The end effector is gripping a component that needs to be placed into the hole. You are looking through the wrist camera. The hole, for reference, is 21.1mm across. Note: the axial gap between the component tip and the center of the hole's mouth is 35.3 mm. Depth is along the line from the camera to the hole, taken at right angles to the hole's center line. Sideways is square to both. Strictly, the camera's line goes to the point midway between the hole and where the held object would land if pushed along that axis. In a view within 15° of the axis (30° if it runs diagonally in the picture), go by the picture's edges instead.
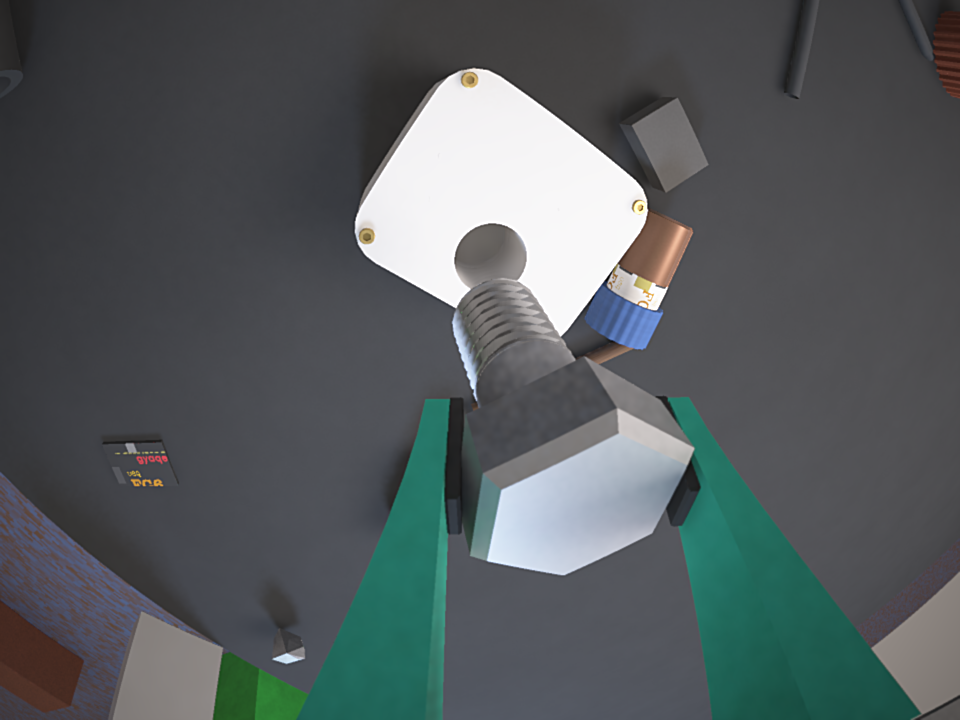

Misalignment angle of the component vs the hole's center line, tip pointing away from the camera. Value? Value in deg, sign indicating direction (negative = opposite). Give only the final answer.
-7

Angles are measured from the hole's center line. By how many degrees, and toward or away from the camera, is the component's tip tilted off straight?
7 degrees, toward the camera.

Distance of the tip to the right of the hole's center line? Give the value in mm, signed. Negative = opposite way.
-6.2

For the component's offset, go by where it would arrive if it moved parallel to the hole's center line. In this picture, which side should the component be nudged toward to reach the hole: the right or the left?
It should be nudged toward the right.
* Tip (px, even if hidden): (495, 316)
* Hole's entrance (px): (491, 259)
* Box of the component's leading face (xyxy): [455, 280, 535, 351]
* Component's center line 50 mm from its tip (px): (575, 488)
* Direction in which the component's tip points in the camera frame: [-0.21, -0.57, 0.80]
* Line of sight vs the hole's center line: 20 degrees
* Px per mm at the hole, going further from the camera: 3.3
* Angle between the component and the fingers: 12 degrees
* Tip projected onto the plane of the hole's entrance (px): (470, 267)
